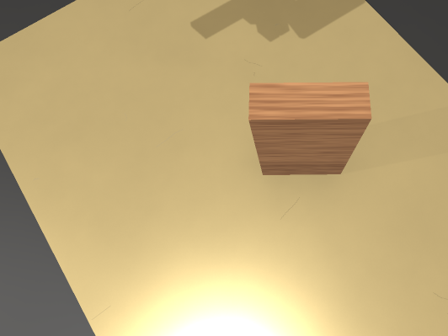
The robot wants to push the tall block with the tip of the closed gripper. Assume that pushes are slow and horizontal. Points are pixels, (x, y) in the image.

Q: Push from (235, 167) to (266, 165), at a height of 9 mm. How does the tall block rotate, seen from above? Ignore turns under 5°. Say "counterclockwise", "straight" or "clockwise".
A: straight

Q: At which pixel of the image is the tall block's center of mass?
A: (304, 138)

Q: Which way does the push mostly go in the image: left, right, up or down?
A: right
